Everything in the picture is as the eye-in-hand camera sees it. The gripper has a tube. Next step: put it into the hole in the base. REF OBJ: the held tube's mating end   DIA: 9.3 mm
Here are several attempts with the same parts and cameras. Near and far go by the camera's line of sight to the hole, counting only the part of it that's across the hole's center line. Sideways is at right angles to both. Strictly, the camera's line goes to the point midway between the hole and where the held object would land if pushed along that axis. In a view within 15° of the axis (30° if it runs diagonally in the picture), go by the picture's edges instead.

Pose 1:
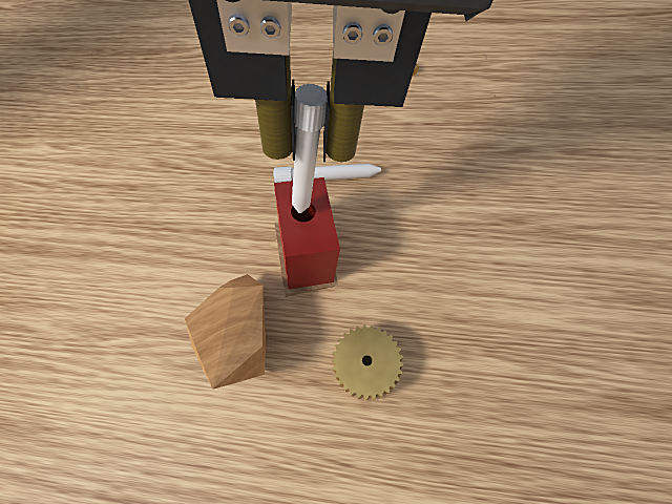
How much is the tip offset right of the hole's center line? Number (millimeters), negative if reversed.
-1.6
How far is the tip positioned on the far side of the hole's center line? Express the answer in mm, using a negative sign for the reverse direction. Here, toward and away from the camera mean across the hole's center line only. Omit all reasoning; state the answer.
-0.2
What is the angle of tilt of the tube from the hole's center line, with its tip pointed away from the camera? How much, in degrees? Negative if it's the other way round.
-1.7
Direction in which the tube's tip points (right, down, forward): [-0.14, 0.47, 0.87]

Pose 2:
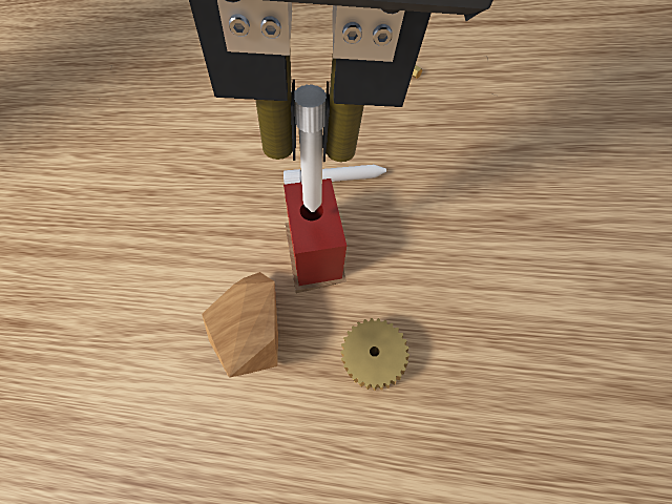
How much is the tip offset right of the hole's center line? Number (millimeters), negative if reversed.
0.6
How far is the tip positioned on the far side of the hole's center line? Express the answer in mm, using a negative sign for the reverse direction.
-5.5
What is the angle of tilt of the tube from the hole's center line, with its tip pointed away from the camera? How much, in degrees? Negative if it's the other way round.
0.0
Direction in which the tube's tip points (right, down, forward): [-0.04, 0.45, 0.89]

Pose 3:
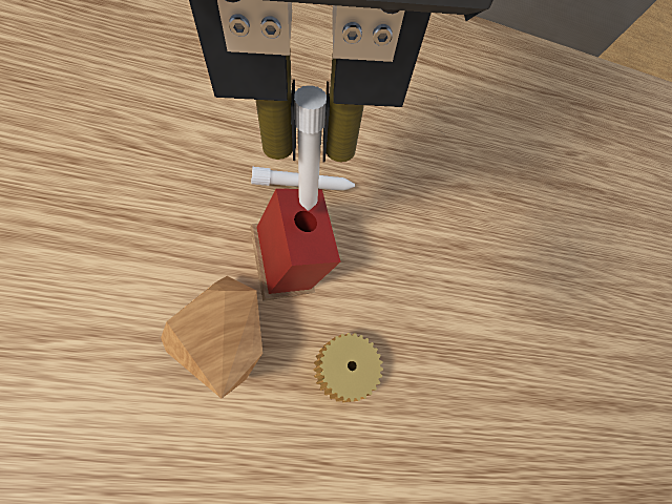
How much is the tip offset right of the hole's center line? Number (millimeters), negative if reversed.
-2.8
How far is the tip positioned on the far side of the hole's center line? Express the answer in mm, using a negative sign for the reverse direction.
2.9
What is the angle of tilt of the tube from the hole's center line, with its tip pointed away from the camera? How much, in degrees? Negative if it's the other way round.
9.8
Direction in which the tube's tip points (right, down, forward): [-0.08, 0.43, 0.90]

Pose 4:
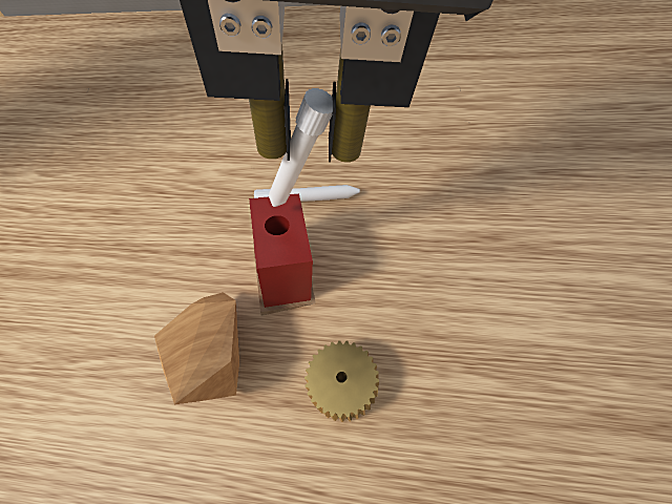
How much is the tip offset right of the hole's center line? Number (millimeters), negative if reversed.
-0.4
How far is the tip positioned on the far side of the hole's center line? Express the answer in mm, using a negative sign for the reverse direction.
7.1
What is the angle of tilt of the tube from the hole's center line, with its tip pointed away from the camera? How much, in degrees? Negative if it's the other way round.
10.0
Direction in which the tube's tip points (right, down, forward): [-0.36, 0.40, 0.84]

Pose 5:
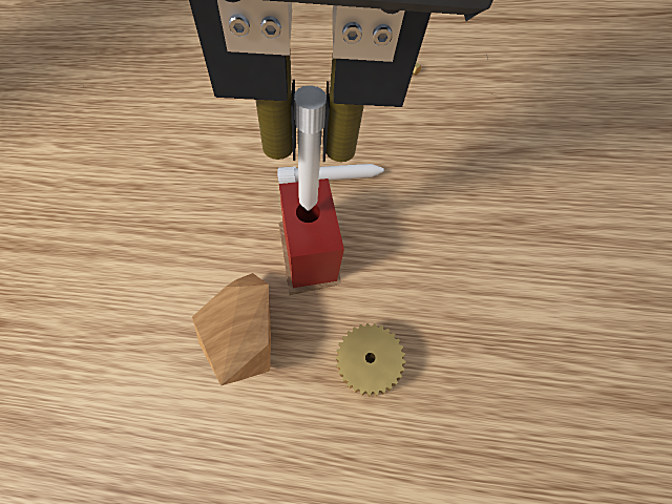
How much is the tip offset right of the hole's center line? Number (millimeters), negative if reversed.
0.0
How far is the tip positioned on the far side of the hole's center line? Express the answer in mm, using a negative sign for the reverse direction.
0.0
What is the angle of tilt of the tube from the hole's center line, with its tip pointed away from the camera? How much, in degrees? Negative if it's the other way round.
0.0
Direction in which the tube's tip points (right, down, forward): [-0.08, 0.43, 0.90]

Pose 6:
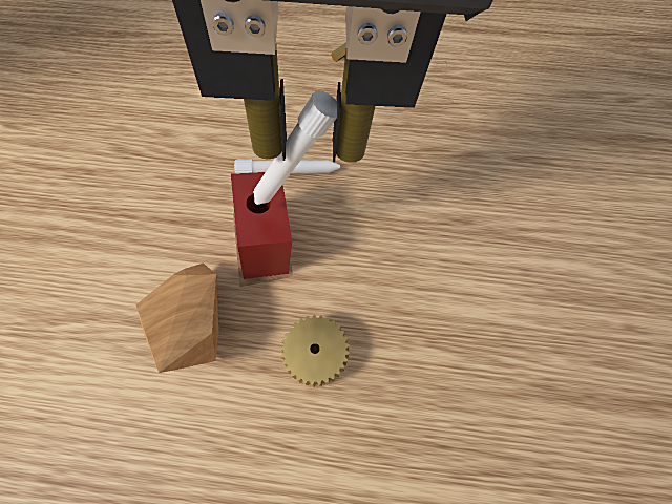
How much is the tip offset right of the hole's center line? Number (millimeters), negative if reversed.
-0.6
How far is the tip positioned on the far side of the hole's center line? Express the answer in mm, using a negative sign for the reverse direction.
-5.5
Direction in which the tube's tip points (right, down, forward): [-0.51, 0.38, 0.77]

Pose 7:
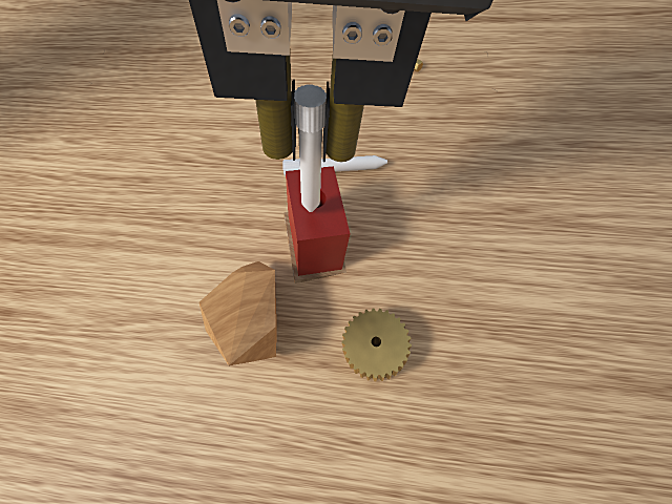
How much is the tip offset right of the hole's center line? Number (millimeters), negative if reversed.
-1.5
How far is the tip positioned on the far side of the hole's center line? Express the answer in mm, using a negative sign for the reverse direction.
-9.6
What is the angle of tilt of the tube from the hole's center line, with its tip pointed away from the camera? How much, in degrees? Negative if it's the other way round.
0.1
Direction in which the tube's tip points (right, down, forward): [-0.06, 0.45, 0.89]

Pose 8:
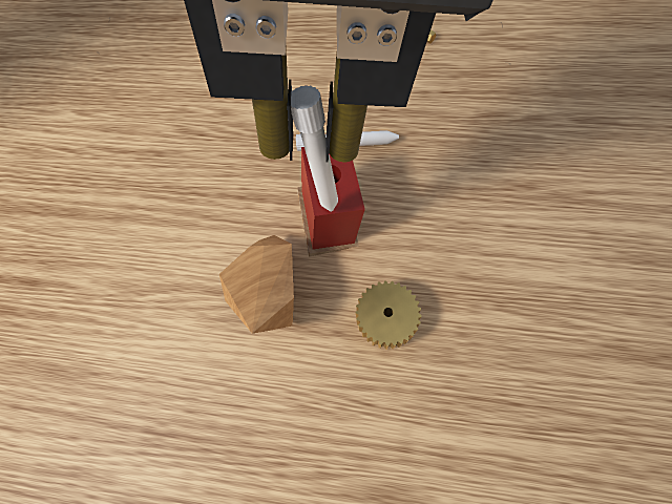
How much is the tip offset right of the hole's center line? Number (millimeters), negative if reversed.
3.0
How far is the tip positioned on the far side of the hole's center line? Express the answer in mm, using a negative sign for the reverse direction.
-23.6
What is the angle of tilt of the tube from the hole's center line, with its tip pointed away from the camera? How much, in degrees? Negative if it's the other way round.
-2.6
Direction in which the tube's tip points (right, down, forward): [0.12, 0.44, 0.89]
